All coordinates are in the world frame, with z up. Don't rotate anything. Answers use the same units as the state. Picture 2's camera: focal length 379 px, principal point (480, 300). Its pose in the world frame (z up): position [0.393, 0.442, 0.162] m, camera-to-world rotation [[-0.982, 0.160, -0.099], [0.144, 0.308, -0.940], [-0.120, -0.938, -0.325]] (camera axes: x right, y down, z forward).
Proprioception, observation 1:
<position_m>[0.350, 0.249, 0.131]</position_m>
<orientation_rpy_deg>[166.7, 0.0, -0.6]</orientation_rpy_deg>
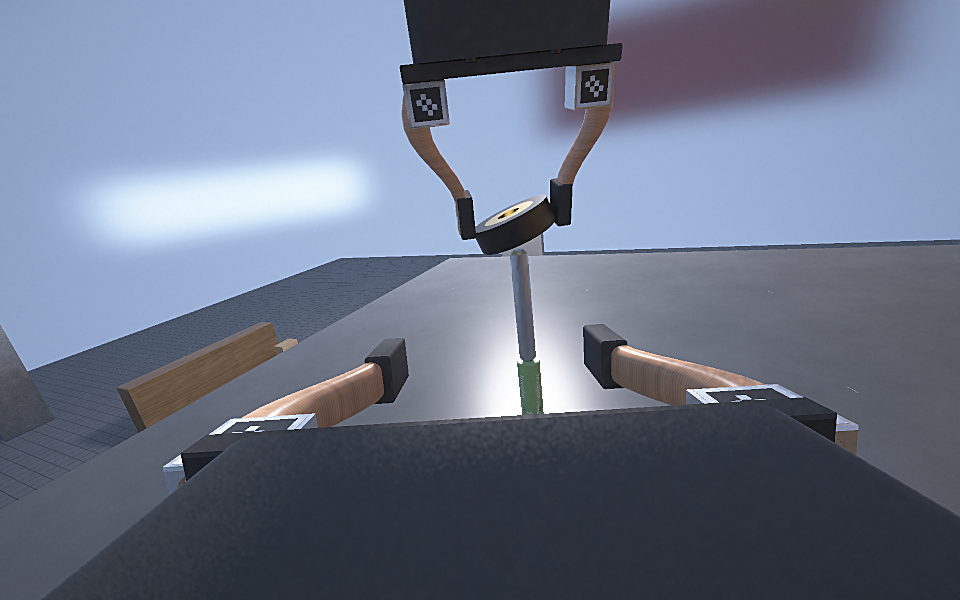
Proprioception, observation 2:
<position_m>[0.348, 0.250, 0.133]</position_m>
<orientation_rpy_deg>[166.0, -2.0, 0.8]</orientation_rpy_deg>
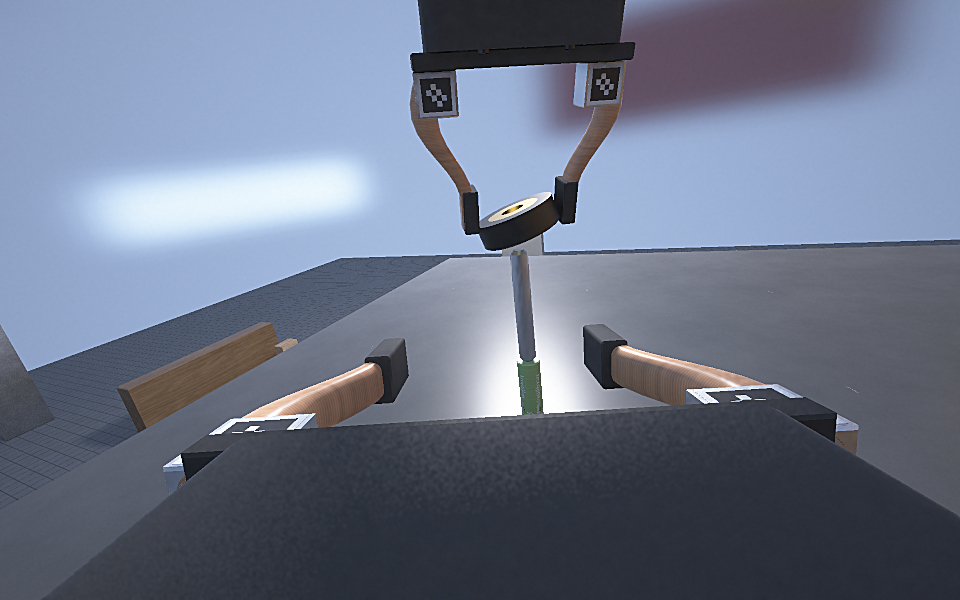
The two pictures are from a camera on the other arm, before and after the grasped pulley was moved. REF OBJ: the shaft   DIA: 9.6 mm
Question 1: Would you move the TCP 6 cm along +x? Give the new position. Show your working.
Now at [0.348, 0.250, 0.133]
Move by [0.060, 0.000, 0.000]
x: 0.348 + 0.060 = 0.408
y: 0.250 + 0.000 = 0.250
z: 0.133 + 0.000 = 0.133
=> [0.408, 0.250, 0.133]
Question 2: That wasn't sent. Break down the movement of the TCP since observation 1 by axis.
[-0.002, 0.001, 0.002]
